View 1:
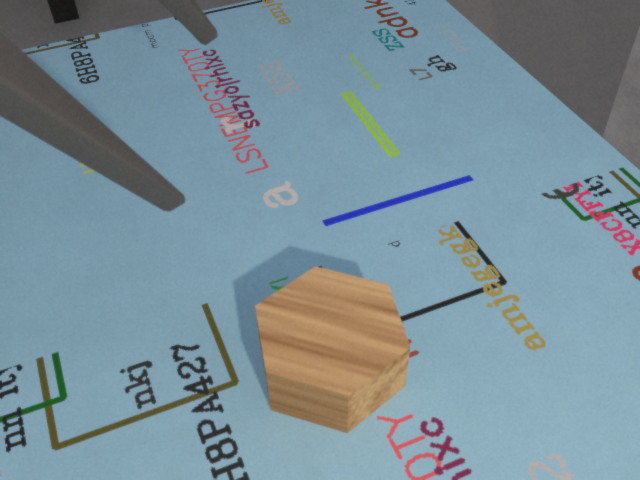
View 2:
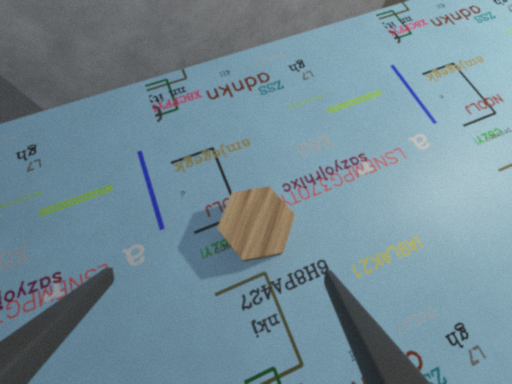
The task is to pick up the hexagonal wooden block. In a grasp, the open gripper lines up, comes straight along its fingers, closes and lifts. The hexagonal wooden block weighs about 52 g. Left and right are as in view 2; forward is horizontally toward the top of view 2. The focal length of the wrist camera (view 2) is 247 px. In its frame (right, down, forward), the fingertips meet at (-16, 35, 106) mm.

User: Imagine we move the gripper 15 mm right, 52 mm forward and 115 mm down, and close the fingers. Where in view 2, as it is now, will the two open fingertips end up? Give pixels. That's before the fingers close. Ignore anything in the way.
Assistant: (205, 216) and (301, 217)

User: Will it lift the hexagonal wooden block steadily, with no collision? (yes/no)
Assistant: yes

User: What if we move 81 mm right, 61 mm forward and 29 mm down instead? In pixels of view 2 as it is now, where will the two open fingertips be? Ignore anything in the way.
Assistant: (287, 170) and (431, 172)

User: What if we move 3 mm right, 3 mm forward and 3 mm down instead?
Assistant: (124, 267) and (327, 269)

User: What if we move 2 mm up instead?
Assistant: (111, 273) and (325, 276)

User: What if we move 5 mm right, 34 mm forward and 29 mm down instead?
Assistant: (159, 211) and (313, 214)
